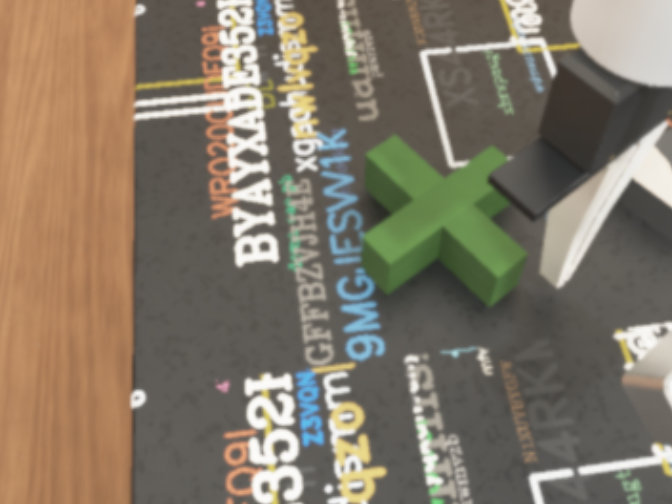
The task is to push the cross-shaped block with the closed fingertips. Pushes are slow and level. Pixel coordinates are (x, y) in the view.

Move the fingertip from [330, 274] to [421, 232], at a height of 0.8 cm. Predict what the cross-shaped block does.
It slides along with almost no turn.
